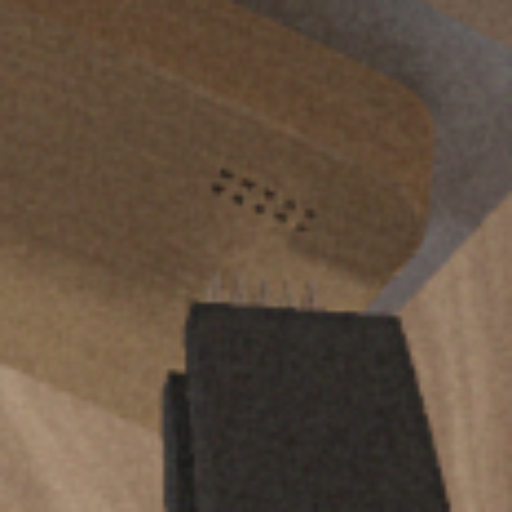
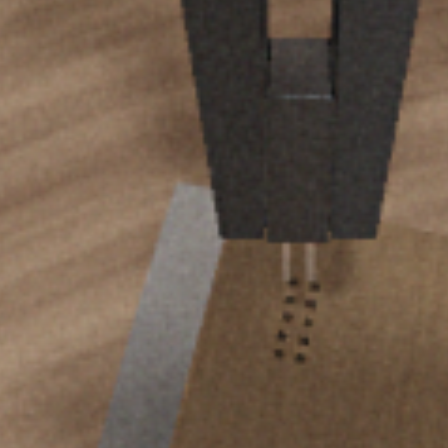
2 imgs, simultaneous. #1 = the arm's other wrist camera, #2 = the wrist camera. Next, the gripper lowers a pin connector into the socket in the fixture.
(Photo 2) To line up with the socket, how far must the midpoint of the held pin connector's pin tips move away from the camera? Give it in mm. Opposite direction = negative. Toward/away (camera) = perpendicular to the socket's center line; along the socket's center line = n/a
-2
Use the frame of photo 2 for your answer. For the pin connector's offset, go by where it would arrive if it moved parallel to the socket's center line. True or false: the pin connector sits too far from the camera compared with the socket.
True
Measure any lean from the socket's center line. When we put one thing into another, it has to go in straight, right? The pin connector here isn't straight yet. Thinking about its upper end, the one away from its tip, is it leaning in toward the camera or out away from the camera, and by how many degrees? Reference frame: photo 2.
Out away from the camera, 18 degrees.
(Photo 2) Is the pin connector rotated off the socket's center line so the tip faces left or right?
right
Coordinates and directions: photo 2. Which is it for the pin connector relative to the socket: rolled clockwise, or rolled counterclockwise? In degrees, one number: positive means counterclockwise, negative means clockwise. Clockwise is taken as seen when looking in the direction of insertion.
9
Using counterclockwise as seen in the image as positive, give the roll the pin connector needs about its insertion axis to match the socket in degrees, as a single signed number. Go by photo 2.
-9
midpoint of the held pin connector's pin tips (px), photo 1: (260,287)
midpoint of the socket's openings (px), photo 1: (263,202)
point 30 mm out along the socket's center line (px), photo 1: (196,441)
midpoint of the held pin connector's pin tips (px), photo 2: (298,249)
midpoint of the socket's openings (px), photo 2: (297,319)
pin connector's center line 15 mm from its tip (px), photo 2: (299,130)
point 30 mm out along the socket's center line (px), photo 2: (329,156)
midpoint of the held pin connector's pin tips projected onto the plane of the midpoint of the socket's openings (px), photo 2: (288,305)
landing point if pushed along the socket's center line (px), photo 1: (281,201)
